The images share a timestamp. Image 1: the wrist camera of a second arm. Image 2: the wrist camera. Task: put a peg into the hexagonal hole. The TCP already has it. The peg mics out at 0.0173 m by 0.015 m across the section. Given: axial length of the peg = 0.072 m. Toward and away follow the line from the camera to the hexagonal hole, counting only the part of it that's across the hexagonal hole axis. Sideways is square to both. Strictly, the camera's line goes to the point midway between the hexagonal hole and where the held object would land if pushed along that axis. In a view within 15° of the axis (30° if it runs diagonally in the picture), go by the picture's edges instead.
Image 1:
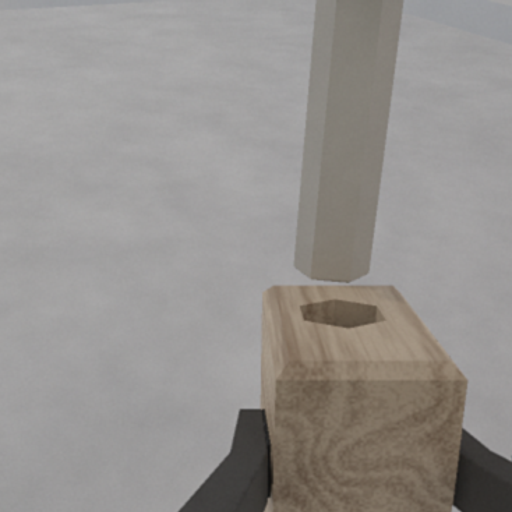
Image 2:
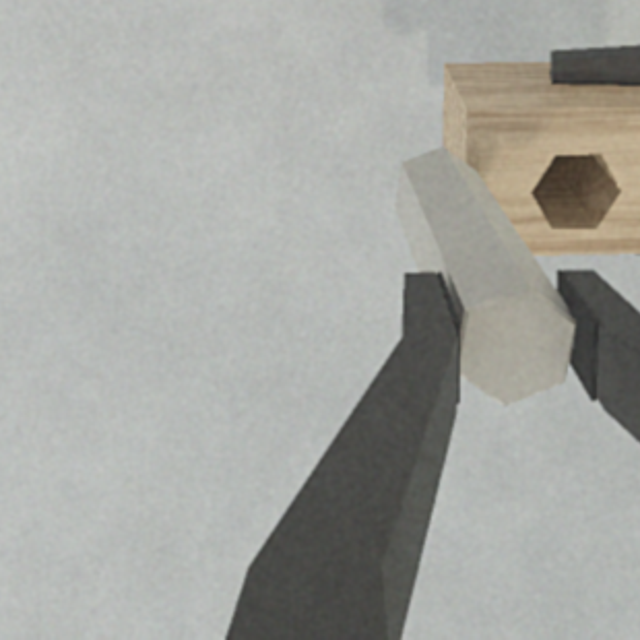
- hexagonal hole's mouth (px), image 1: (341, 313)
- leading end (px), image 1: (330, 271)
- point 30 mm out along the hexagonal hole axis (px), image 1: (350, 155)
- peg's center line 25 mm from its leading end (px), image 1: (342, 162)
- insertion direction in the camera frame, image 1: [0.00, 0.94, 0.34]
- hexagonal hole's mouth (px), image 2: (576, 192)
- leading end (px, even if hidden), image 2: (435, 187)
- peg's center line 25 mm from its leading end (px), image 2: (456, 229)
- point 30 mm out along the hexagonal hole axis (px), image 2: (616, 251)
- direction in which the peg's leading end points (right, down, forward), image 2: [-0.06, -0.24, 0.97]
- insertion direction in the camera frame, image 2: [-0.01, -0.29, 0.96]
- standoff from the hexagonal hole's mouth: 0.6 mm
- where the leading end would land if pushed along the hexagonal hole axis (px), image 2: (435, 186)
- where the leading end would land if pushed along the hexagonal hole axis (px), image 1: (330, 274)
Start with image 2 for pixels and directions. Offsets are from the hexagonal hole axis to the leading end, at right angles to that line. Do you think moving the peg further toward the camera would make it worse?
Yes
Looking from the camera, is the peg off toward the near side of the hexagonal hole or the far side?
Near side
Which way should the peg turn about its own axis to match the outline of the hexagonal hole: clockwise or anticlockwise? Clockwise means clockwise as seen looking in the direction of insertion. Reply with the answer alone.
clockwise
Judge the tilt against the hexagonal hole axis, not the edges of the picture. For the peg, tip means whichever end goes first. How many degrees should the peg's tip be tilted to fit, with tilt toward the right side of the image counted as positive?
3°
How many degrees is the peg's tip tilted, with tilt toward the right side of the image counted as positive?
-3°
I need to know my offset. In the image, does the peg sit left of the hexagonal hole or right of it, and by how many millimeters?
Left of it, 24.3 mm
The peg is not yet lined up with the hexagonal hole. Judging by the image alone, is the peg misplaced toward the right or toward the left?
Toward the left
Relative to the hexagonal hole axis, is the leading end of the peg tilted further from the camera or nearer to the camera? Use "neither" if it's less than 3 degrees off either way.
neither
